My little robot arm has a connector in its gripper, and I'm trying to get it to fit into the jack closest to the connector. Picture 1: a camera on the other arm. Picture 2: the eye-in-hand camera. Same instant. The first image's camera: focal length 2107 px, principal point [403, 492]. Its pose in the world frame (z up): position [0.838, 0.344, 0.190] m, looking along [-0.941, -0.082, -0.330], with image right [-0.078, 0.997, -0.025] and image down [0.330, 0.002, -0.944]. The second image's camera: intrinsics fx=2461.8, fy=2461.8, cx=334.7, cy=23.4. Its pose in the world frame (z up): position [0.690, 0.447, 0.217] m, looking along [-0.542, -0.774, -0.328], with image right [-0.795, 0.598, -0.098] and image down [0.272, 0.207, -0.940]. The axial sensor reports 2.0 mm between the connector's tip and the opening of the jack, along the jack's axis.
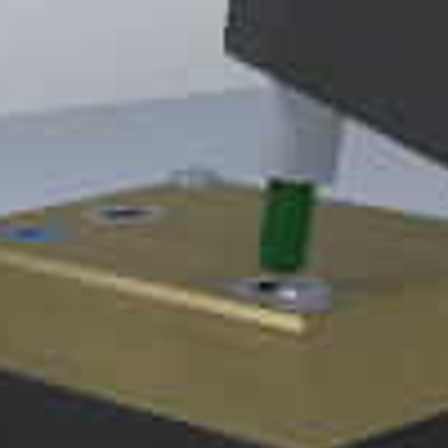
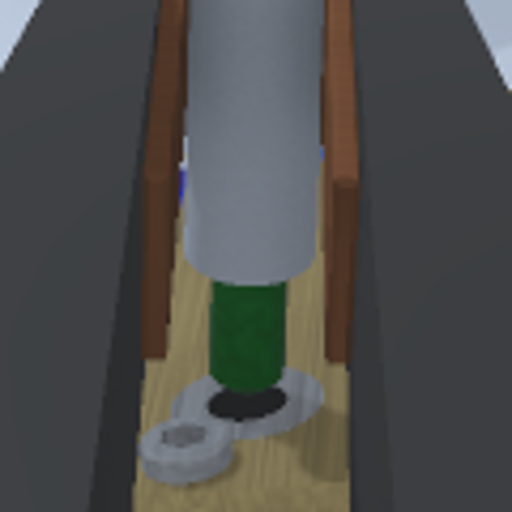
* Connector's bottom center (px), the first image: [279, 269]
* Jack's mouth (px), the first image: [278, 287]
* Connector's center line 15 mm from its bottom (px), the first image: [299, 139]
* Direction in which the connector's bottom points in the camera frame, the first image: [-0.17, 0.94, 0.31]
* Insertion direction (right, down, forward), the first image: [0.02, 0.94, 0.33]
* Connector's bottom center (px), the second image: [246, 378]
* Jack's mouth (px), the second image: [247, 402]
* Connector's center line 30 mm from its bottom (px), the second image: [256, 9]
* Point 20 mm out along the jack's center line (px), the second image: [215, 149]
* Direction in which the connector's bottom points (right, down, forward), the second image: [-0.04, 0.89, 0.45]
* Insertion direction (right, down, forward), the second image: [0.10, 0.94, 0.33]
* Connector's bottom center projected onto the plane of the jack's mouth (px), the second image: [249, 402]
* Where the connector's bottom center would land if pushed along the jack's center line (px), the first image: [280, 286]
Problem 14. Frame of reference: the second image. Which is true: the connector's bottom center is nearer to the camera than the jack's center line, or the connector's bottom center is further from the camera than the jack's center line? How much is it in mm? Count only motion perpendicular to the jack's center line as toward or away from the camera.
0 mm
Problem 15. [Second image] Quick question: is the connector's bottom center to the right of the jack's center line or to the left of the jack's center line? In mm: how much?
0 mm
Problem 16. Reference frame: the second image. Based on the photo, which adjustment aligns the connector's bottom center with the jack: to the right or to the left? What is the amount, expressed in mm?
0 mm
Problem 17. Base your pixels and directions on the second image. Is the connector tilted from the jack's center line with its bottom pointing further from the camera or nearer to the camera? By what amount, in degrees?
Further, 8.5 deg
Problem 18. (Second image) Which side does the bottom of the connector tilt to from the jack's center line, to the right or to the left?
Left
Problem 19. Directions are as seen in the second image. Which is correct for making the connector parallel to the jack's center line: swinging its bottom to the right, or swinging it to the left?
Right
